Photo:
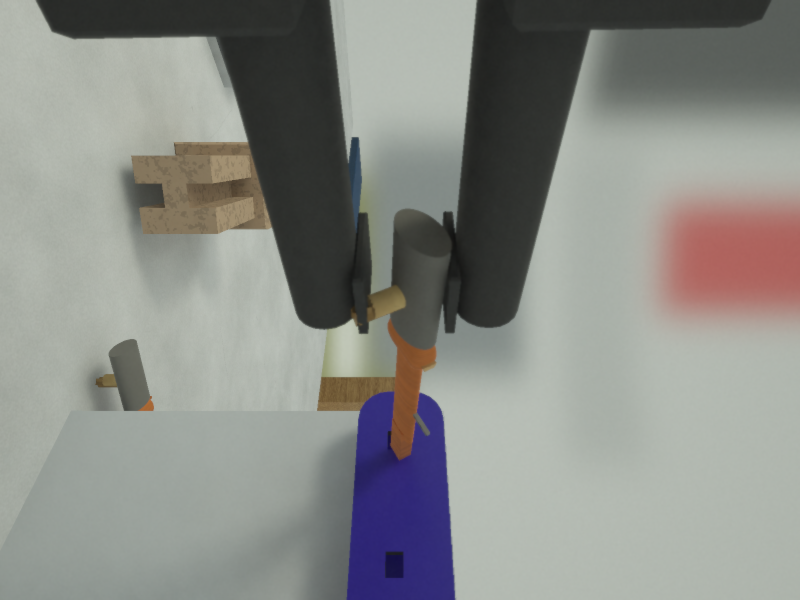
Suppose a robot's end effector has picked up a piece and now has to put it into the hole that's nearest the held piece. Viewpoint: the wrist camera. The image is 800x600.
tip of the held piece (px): [400, 450]
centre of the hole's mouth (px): [395, 440]
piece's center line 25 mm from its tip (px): [404, 406]
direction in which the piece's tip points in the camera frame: [-0.04, 0.67, 0.74]
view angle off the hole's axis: 25°

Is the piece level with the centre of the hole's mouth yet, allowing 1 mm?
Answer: yes
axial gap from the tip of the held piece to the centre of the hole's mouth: 0 mm
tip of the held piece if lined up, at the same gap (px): [395, 439]
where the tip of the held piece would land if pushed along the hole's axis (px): [400, 450]

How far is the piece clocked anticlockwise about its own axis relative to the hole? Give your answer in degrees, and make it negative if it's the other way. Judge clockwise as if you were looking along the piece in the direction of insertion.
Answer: 30

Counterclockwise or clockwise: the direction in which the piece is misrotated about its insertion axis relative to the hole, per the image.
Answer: counterclockwise

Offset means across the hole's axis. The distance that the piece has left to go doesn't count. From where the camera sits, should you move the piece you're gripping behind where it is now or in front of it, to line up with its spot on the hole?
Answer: Behind

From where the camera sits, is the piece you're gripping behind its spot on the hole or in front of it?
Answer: In front

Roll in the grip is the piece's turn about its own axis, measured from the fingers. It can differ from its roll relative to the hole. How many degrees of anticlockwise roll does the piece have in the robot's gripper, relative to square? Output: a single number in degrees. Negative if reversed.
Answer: 30

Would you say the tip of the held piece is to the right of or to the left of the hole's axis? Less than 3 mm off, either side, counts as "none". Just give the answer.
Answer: none

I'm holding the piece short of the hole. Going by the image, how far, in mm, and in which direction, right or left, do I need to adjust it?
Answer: 2 mm, left
